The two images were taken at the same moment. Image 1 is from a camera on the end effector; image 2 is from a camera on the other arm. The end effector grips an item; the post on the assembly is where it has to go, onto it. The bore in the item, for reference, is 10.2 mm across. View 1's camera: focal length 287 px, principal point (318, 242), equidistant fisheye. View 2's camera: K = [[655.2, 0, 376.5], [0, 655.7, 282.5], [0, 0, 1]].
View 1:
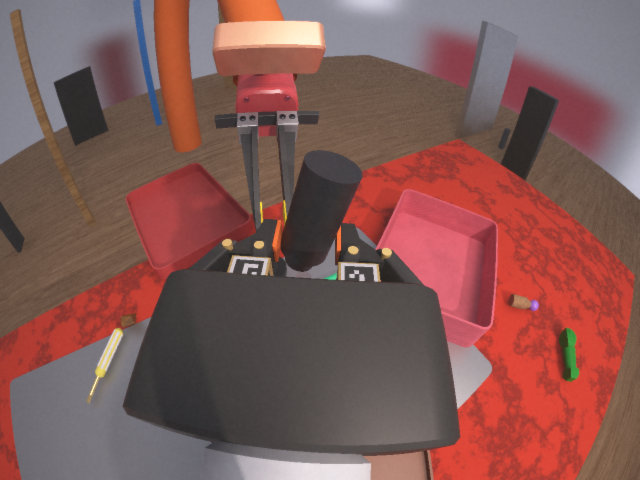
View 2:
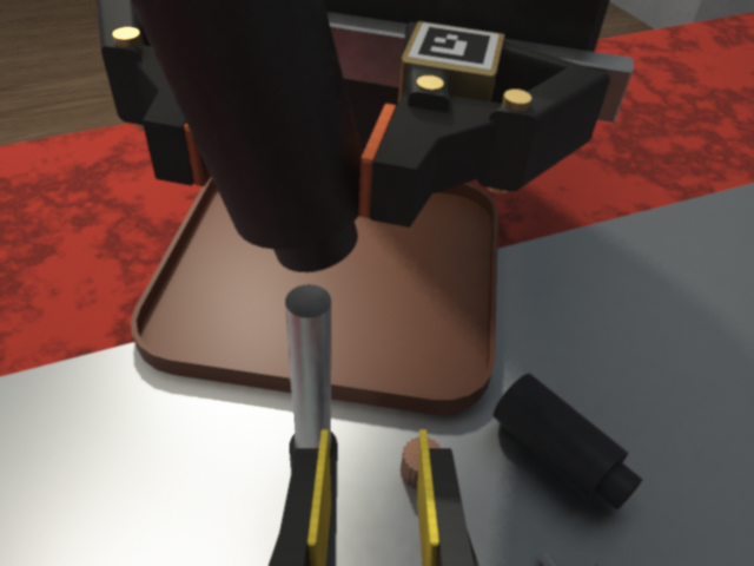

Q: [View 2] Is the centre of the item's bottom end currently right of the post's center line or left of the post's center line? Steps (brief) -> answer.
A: Leading end at (317, 244), post at (308, 300)
Gap along the axis ≈ 15.8 mm
Pushed straight on, it lands at (318, 301)
Its miss has a component of 10.0 px right
Scale that way ≈ 4.9 px/mm
Offset = 10.0 / 4.9 = 2.0 mm
So: right

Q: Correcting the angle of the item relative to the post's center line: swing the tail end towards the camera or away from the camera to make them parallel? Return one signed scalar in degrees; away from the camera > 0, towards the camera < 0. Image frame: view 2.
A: -2

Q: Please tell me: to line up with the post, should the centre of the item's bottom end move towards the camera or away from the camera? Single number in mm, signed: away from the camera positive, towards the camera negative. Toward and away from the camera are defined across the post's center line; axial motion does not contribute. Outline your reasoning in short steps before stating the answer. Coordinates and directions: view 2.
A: View 2: leading end at (317, 244), post at (308, 300)
View 1: leading end at (299, 260), post at (303, 277)
Let g be the gap along the axis, d the offset away from view 2's camera, and s the offset to the right in view 2
s ≈ 2.0 mm
In view 2 it looks 10.6 mm out along the axis: 0.69 g + 0.73 d - 0.01 s = 10.6
In view 1 it looks 9.2 mm out along the axis: 0.59 g - 0.78 d - 0.18 s = 9.2
Solving: g = 15.8 mm, d = -0.3 mm
So: 0.3

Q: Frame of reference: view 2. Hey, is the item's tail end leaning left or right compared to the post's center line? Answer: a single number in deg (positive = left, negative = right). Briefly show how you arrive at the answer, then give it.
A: Leading end at (317, 244)
30 mm back along its center line: (266, 102)
If it were straight, that would be at (314, 99)
The difference has a component of 48.1 px left
At about 6.46 px/mm, that's 48.1 / 6.46 = 7.4 mm
Its tail end leans asin(7.4 / 30) = 14° that way, so its leading end points right
So: 14
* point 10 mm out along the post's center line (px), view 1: (303, 266)
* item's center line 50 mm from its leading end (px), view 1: (326, 185)
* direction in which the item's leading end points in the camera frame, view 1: [-0.28, 0.68, 0.68]
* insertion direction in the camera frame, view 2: [-0.05, 0.70, 0.71]
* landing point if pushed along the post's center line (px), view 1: (299, 277)

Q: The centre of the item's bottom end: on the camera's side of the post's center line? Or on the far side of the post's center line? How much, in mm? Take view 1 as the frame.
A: camera's side, 0.1 mm
